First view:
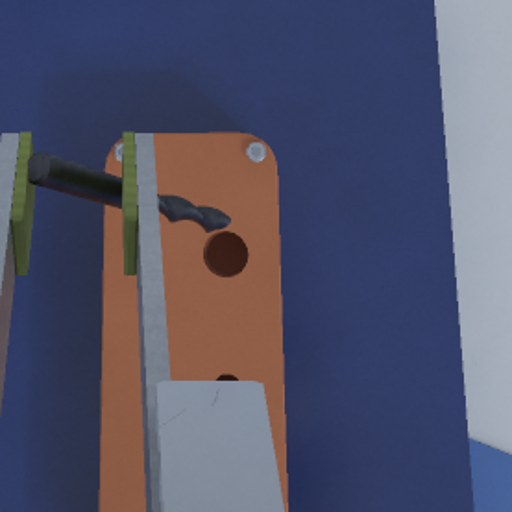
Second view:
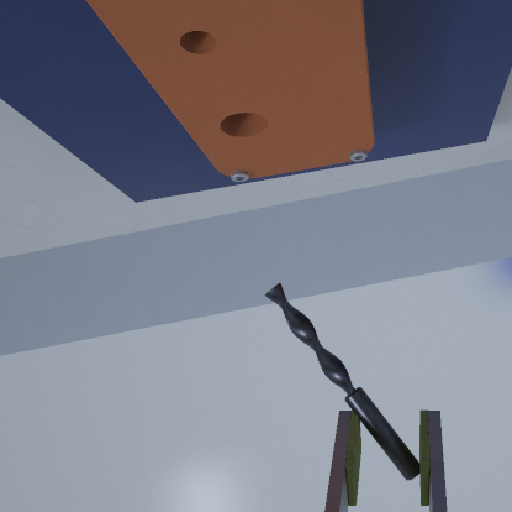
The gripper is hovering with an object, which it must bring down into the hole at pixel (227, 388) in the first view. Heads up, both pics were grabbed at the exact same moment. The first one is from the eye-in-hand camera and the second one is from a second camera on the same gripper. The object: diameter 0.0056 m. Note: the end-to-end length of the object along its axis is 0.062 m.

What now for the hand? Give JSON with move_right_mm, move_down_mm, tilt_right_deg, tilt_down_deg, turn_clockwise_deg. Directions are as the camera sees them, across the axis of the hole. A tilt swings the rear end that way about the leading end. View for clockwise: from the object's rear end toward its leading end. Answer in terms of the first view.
{"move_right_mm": -1.8, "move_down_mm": 40.3, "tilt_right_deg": 27, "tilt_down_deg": 7, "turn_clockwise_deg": 0}
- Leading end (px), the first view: (220,223)
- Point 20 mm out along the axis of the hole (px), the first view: (223,402)
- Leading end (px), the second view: (272,289)
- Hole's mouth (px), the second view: (198,42)
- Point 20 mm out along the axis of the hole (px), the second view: (214,138)
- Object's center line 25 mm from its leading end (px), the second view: (331,365)
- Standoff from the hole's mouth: 41 mm
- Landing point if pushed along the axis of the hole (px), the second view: (247,138)
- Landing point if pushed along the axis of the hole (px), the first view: (229,227)
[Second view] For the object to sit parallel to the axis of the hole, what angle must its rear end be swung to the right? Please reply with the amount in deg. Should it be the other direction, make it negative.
-28
